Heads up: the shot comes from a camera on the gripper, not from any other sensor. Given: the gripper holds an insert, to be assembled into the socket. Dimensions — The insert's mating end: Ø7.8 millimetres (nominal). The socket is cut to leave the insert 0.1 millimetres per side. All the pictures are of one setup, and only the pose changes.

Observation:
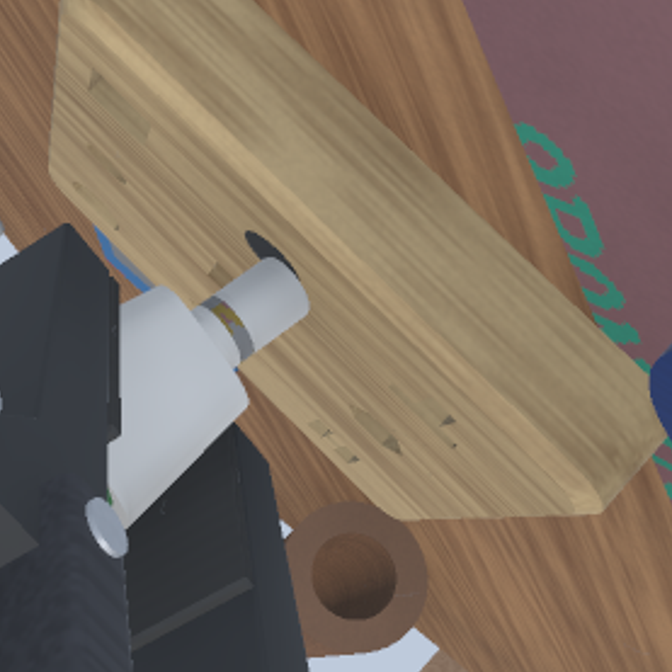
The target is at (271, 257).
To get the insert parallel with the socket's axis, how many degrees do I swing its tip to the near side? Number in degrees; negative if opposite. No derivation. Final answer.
6
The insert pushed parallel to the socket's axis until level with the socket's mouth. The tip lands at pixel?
(292, 279)

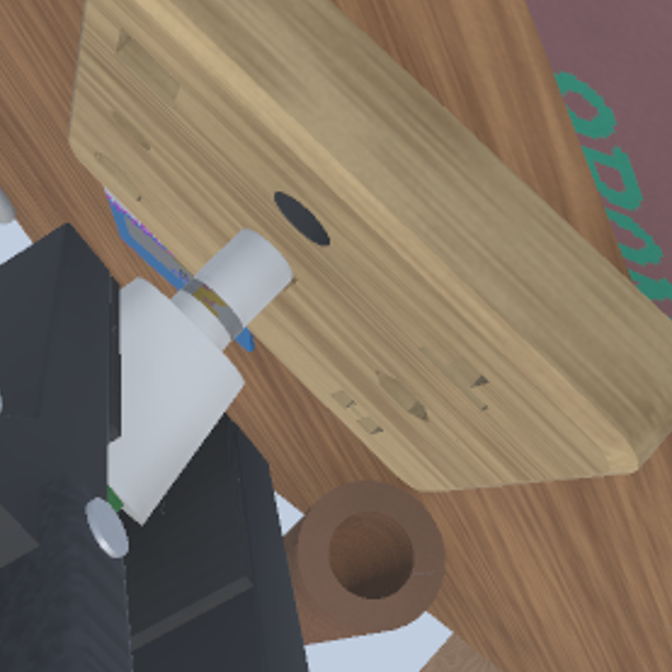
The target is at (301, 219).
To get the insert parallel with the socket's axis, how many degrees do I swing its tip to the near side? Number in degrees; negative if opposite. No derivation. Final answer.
0
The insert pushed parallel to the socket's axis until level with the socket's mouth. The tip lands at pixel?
(301, 219)

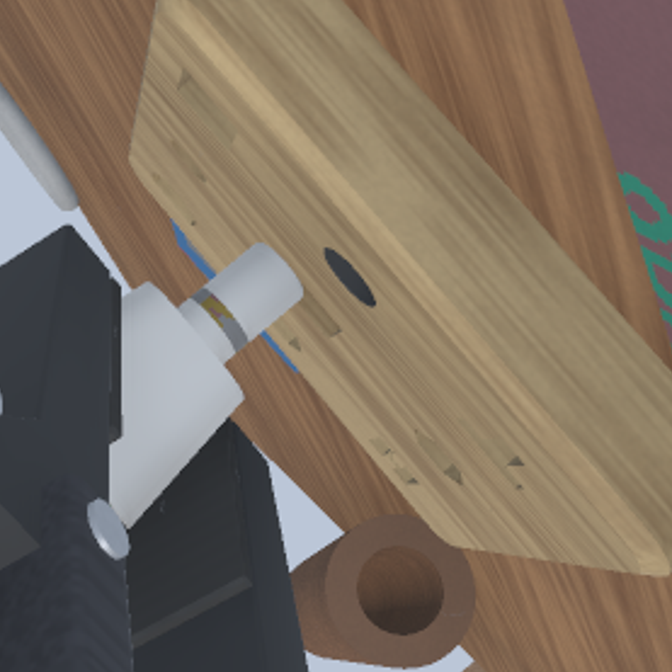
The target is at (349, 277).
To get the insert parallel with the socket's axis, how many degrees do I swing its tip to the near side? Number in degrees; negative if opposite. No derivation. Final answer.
1
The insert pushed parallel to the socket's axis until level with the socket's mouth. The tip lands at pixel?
(315, 240)

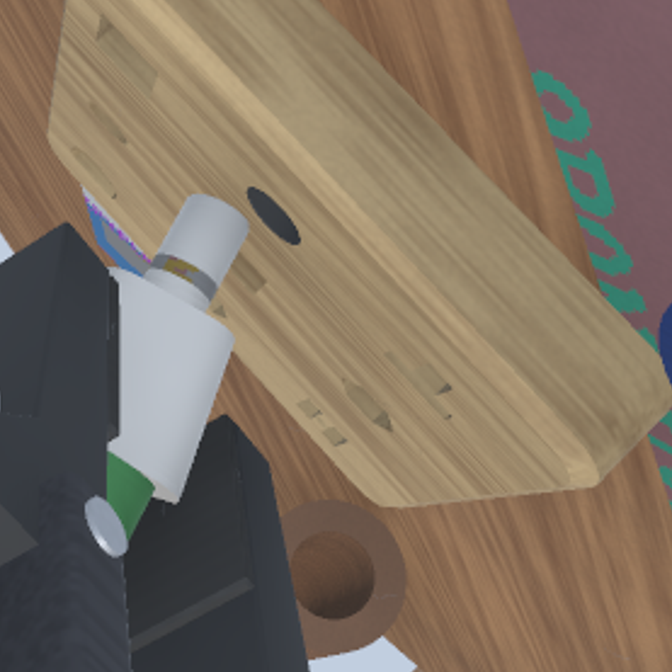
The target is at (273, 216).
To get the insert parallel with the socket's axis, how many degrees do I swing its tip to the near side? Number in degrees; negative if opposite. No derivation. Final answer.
5
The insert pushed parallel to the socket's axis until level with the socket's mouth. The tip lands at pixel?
(241, 193)

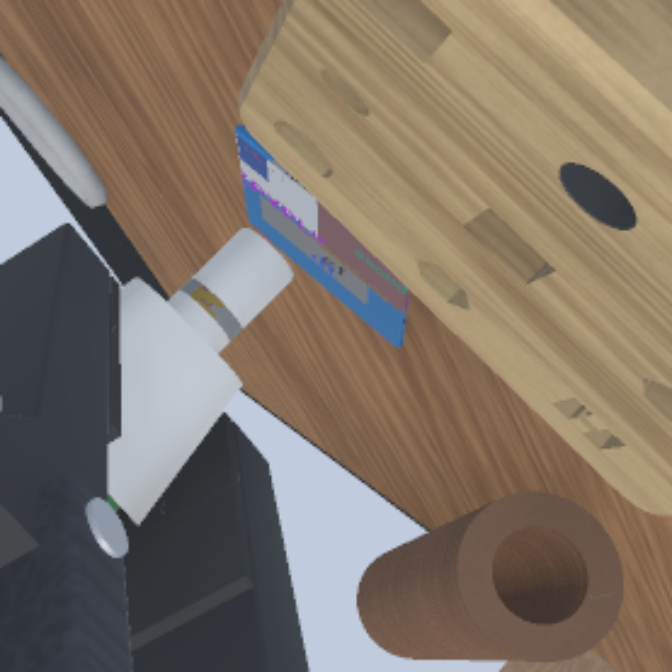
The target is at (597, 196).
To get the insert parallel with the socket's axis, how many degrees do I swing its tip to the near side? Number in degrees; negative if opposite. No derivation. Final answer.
-2
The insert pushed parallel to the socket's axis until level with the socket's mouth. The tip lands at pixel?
(379, 141)

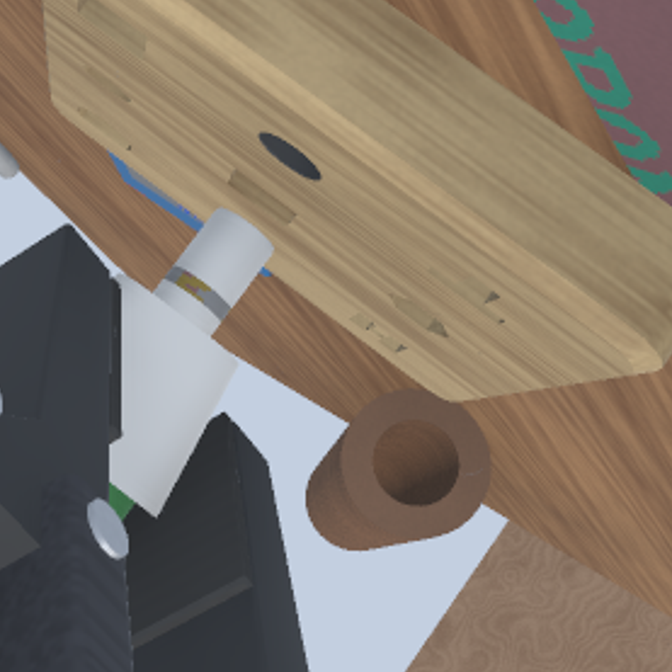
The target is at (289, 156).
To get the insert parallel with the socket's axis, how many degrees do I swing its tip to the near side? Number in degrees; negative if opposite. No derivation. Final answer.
0
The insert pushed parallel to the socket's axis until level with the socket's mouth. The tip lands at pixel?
(292, 167)

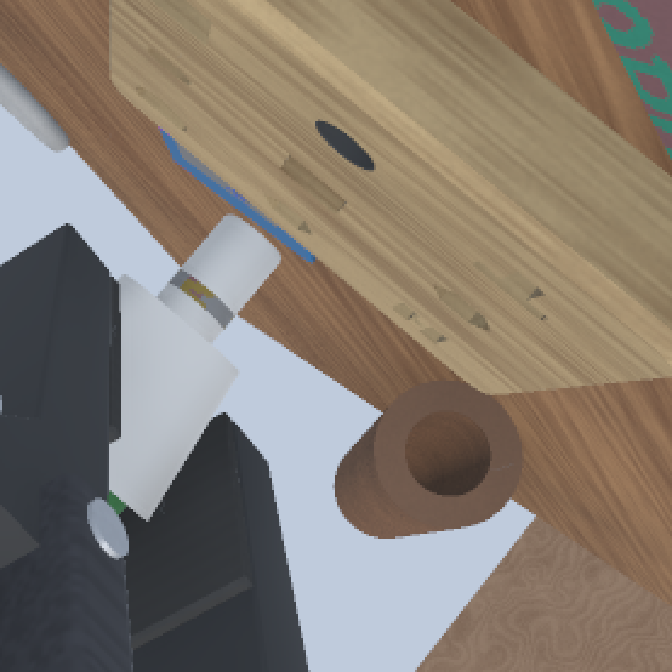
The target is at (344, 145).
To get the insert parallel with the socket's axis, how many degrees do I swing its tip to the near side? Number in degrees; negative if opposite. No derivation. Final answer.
0
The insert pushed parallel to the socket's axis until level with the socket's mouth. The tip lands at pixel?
(338, 137)

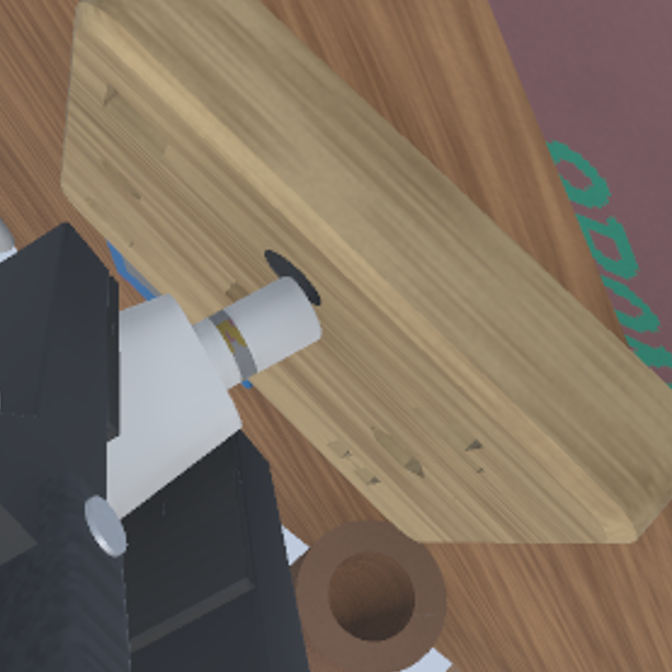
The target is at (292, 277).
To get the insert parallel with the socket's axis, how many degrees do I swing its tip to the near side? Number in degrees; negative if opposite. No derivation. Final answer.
-2
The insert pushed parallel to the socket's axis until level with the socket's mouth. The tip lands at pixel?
(311, 298)
